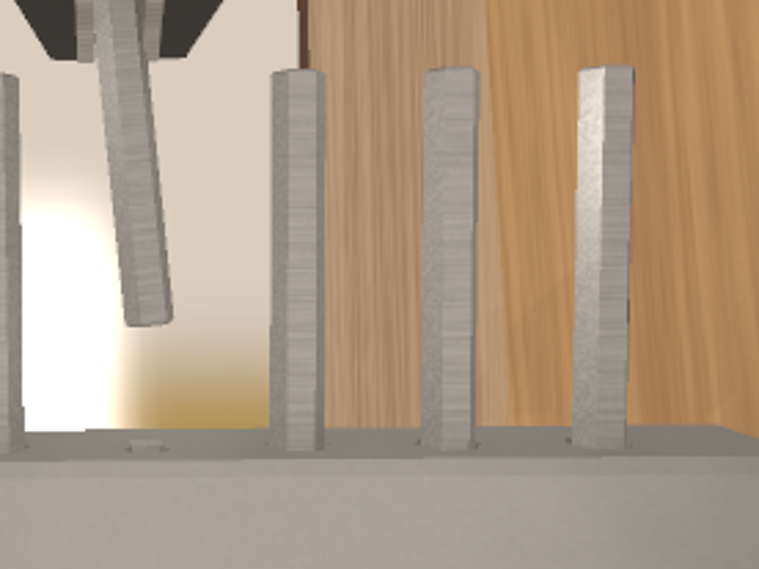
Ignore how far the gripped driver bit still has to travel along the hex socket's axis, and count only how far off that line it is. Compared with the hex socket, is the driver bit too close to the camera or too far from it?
Too far
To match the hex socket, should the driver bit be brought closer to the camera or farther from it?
Closer
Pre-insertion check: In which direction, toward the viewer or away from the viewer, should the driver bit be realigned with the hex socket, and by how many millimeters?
Toward the viewer, 7.8 mm
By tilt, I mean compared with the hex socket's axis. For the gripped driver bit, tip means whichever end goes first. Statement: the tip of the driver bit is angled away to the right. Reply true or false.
true
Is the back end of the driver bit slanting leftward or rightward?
It slants leftward.
